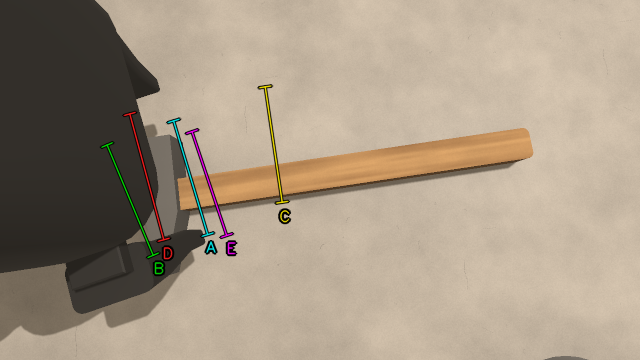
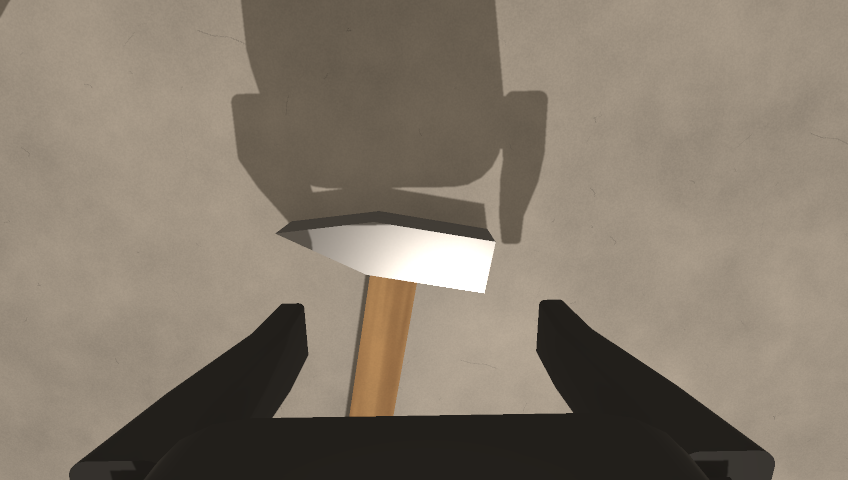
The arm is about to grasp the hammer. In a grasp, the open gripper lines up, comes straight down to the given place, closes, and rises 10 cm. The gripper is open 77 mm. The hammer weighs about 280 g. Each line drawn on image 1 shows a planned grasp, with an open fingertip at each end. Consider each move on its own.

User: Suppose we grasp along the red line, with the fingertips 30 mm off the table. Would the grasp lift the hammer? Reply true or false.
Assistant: false

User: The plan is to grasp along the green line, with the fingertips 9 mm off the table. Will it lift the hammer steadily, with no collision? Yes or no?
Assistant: No
